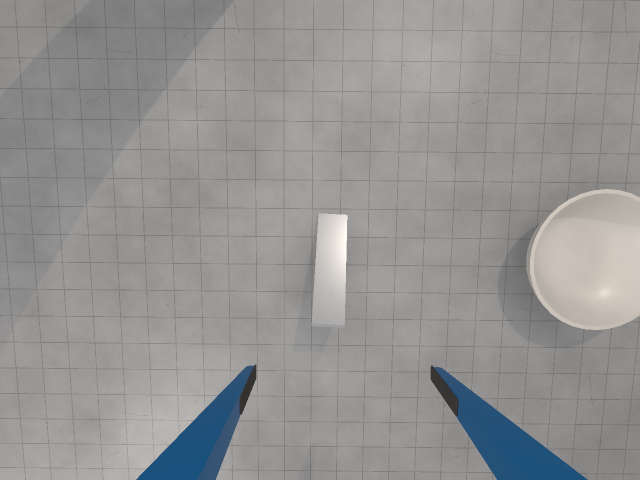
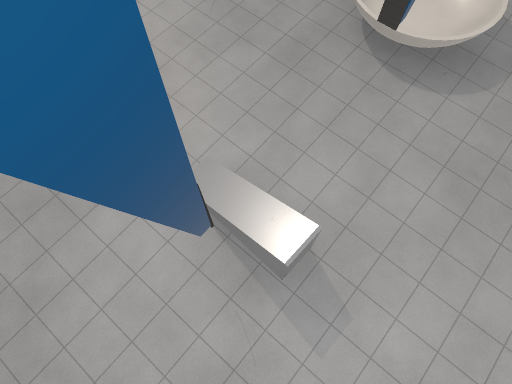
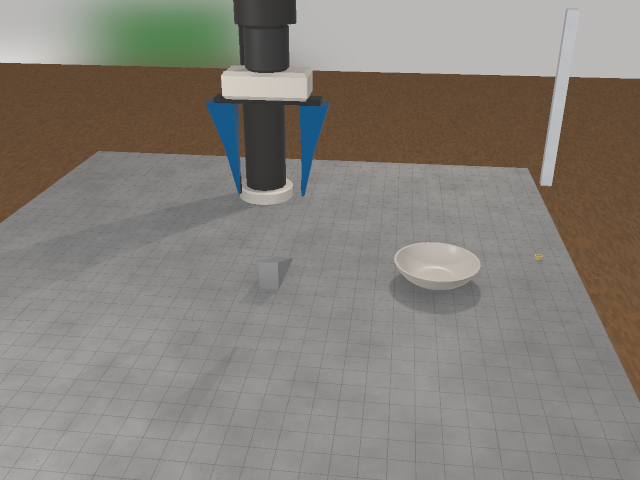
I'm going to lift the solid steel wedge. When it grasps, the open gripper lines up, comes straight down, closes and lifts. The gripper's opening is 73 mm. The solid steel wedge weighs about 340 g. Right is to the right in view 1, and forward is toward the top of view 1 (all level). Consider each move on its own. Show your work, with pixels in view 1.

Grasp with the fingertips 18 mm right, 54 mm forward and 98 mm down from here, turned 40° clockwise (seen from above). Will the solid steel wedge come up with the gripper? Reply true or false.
Open fingertips: (320, 201) and (391, 262)
Their height above the table: 24 mm
Way in: clear.
Between the pads: nothing. They close 15 mm short of it.
Answer: false

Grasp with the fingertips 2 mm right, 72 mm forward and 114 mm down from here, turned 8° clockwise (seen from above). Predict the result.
Open fingertips: (291, 202) and (378, 215)
Their height above the table: 8 mm
Way in: clear.
Between the pads: nothing. They close 13 mm to the side of it.
Answer: The fingers miss it, and close on air.

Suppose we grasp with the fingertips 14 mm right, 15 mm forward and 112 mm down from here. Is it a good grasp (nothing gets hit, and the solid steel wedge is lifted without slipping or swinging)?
Open fingertips: (305, 277) and (392, 278)
Their height above the table: 10 mm
Way in: clear.
The fingers overlap it by 17 mm from their tips.
Width at the pads: 24 mm
Once gripped, the pads press on it head-on.
Weight: about 340 g
Center of mass: (329, 279), 1 mm horizontally from the middle of where it's gripped
The pads can hold that.
Answer: Yes

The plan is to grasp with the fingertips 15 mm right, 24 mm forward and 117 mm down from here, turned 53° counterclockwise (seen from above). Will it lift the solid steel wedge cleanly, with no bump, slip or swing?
Open fingertips: (323, 299) and (375, 232)
Their height above the table: 6 mm
Way in: a finger hits the solid steel wedge at (324, 316).
Answer: No.
